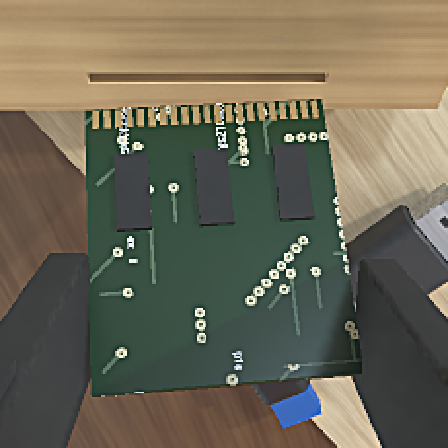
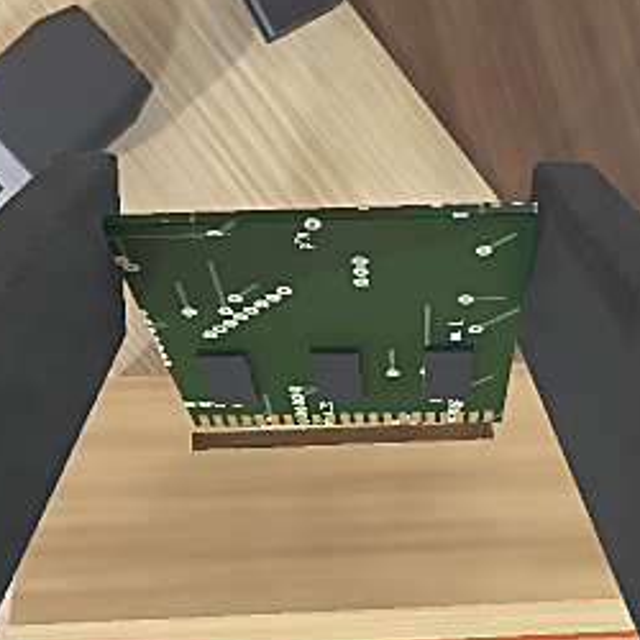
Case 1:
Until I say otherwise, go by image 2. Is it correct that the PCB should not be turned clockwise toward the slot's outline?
Yes
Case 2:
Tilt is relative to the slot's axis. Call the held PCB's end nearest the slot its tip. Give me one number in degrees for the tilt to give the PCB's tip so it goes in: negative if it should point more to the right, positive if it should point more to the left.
+5°
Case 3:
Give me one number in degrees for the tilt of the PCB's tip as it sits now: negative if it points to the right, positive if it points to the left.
-5°
